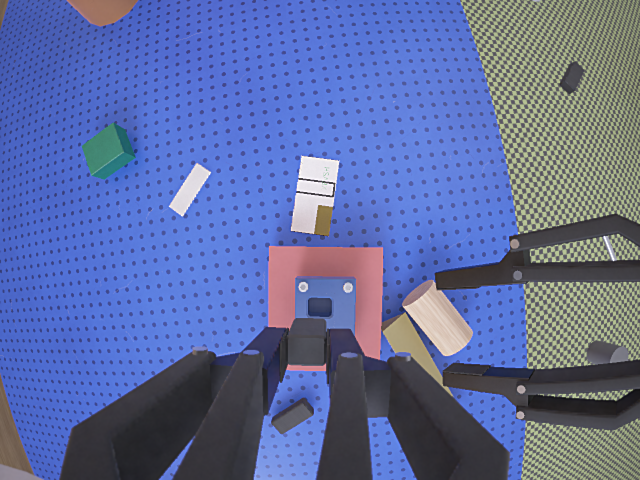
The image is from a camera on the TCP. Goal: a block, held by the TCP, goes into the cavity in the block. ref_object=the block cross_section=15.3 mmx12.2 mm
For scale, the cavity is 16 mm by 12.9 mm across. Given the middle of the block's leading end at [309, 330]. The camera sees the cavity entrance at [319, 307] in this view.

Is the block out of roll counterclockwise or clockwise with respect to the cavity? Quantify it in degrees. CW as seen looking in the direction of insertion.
0.0 degrees
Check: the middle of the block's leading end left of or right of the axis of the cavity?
left
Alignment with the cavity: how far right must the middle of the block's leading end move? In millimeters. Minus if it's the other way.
3.6
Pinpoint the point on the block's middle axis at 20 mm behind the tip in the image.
[307, 341]
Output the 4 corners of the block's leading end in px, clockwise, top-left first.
[295, 319], [324, 320], [324, 341], [295, 340]
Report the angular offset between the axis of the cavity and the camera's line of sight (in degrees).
9.6 degrees
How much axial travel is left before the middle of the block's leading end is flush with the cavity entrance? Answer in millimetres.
Hard to tell when looking along the axis: roughly 58 to 84 mm. A look from the side would settle it.
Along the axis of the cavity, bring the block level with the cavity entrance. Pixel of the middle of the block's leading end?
[314, 304]
